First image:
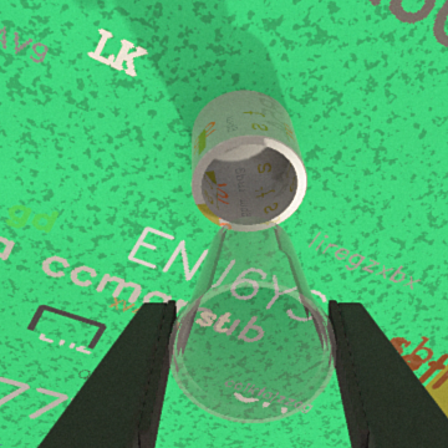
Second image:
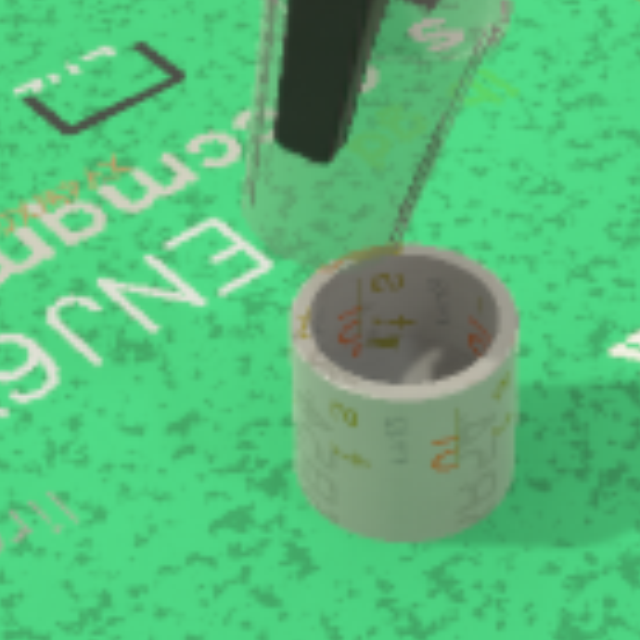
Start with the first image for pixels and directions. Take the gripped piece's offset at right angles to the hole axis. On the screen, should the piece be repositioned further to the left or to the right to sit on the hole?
It should be repositioned further to the right.
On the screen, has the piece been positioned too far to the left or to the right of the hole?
It has been positioned too far to the left.
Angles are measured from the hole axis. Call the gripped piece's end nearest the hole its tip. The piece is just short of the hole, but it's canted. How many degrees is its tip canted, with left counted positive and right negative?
-3.0°
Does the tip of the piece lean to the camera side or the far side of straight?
It leans to the far side, by 12.4°.
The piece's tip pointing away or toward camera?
away
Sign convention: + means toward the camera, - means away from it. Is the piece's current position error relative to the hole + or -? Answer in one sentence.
The error is -.
